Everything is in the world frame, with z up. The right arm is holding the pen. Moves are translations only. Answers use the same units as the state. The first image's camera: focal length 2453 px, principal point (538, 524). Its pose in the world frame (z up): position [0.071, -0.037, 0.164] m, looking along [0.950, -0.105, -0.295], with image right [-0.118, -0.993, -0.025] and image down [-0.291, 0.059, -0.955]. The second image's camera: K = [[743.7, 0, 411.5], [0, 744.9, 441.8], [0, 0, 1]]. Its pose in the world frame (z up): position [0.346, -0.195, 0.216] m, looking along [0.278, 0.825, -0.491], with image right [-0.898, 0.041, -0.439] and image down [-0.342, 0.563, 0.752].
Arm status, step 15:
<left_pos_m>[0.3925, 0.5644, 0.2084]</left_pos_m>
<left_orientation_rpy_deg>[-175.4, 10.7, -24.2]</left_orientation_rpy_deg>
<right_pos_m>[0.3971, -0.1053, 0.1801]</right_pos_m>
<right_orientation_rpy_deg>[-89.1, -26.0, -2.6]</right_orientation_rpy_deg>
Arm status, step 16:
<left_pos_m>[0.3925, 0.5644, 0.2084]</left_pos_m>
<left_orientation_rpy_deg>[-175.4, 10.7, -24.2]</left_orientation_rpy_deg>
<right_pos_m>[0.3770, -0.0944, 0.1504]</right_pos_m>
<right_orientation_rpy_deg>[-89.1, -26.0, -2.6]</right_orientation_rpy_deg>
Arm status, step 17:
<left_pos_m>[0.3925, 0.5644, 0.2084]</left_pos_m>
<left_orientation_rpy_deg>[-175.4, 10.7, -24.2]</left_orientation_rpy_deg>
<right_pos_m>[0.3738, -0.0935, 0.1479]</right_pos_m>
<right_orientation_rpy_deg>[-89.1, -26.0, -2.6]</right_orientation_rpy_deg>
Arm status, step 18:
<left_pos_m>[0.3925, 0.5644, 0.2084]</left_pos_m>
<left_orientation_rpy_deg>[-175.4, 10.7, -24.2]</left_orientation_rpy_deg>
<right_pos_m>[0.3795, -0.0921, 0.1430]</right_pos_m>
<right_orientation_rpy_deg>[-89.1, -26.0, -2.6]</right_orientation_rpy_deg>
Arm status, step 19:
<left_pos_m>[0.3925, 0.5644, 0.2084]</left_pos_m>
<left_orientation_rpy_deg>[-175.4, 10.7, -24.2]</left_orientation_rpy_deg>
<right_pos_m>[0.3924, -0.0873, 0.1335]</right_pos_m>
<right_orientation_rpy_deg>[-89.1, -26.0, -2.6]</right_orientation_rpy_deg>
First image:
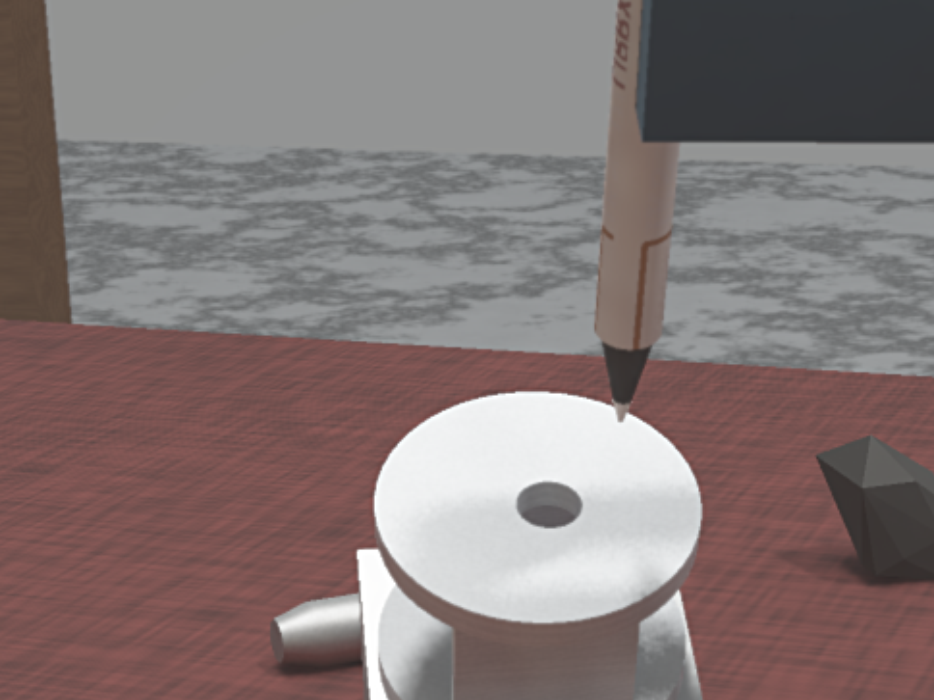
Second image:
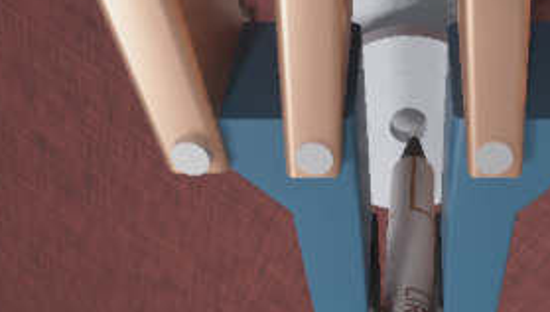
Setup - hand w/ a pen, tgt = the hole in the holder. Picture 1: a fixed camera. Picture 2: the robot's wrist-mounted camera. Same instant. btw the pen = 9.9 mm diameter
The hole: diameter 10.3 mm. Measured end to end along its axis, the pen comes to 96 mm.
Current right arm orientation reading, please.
[-89.1, -26.0, -2.6]

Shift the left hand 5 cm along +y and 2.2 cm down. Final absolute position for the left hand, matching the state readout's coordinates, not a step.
[0.3925, 0.6144, 0.1864]
